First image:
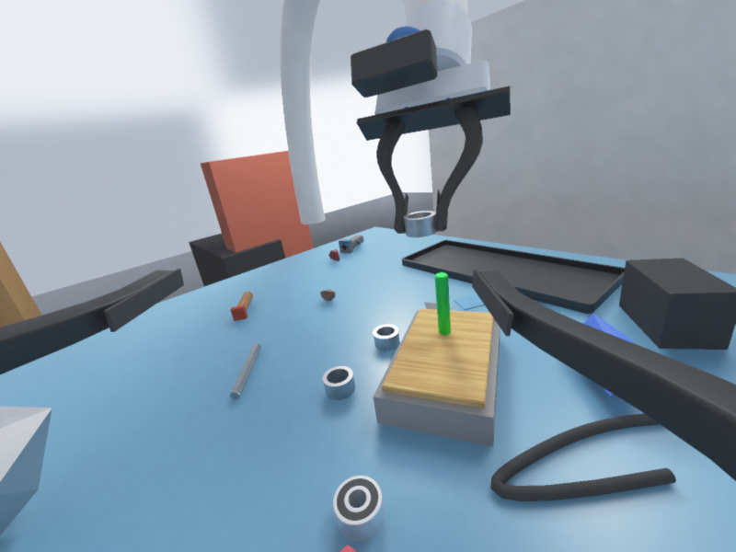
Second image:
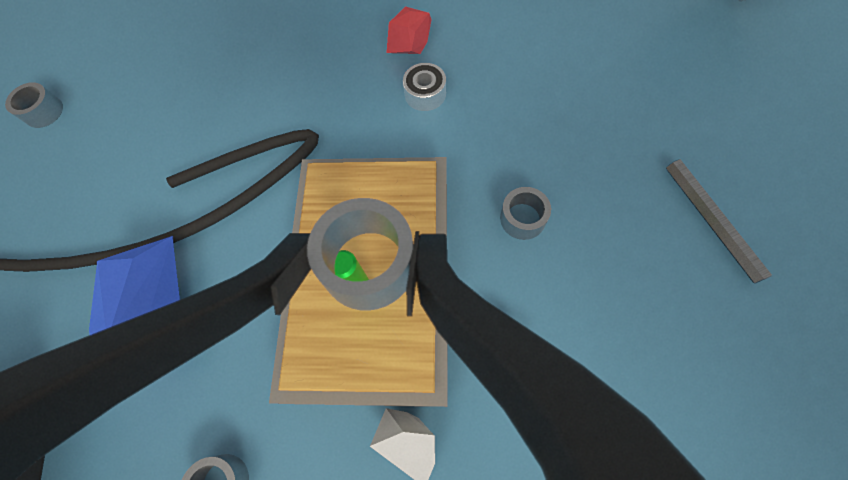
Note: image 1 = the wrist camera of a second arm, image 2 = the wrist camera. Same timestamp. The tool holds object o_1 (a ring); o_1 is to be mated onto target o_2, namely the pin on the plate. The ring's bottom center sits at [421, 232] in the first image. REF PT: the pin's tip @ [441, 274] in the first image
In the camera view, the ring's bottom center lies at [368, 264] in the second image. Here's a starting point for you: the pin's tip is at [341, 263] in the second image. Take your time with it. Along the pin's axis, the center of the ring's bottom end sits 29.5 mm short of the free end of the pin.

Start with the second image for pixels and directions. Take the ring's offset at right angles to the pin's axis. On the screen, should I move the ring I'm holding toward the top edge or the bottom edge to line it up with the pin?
top
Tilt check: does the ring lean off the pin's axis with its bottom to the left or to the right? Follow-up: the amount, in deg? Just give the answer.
Left, 1 deg
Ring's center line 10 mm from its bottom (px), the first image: [420, 219]
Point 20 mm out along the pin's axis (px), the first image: [439, 249]
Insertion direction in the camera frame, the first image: [0.14, 0.92, 0.37]
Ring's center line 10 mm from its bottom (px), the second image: [362, 250]
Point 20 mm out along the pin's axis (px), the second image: [324, 240]
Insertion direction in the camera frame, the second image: [0.06, 0.37, 0.93]
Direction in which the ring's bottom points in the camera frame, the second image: [0.03, 0.39, 0.92]
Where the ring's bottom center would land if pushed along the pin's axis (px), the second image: [385, 294]
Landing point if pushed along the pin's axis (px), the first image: [424, 269]
